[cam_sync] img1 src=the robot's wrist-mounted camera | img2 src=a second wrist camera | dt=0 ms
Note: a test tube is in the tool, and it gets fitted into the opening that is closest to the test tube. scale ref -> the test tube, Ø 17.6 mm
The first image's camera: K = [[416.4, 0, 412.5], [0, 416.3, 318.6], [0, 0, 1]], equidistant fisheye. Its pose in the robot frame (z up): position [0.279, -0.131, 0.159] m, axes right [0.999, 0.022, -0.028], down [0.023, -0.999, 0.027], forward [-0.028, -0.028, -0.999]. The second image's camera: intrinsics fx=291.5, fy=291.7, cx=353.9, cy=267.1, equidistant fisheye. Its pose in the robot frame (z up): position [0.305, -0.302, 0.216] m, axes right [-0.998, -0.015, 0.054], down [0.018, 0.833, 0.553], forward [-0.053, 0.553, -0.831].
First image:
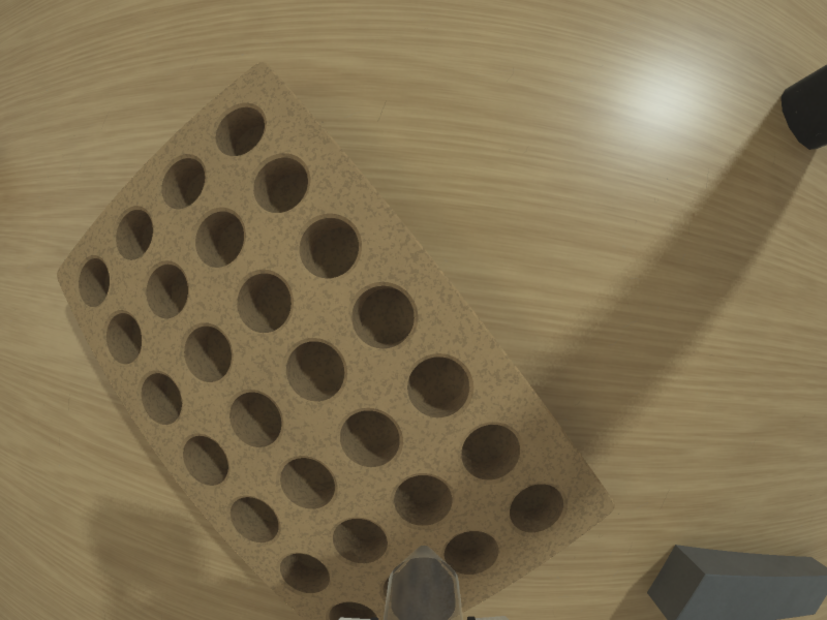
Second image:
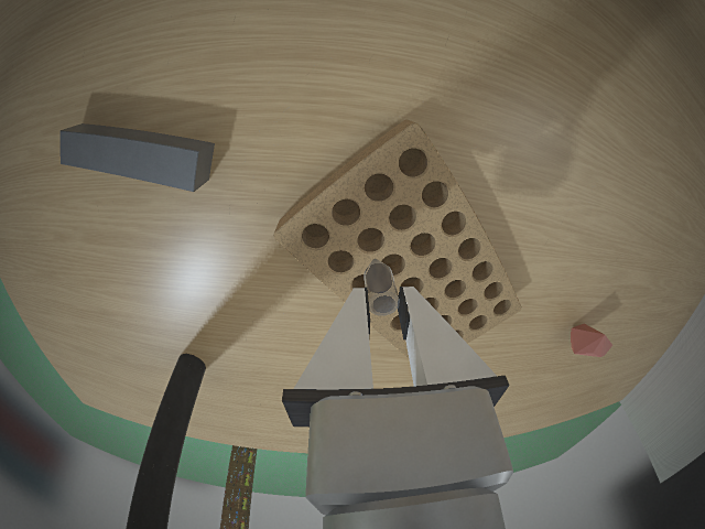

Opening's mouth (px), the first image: [423, 502]
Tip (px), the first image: [423, 551]
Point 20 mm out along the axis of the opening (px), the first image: [422, 531]
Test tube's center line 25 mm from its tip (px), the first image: [423, 607]
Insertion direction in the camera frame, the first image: [0.03, -0.03, 1.00]
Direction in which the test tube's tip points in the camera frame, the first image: [0.03, -0.03, 1.00]
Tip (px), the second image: [375, 261]
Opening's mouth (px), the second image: [371, 240]
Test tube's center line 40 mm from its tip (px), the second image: [383, 300]
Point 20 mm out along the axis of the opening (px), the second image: [374, 254]
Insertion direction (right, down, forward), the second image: [-0.05, -0.55, 0.83]
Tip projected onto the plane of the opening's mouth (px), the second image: [370, 239]
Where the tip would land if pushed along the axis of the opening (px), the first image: [424, 505]
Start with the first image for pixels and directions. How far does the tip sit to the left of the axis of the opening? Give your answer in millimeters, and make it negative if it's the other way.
-0.4
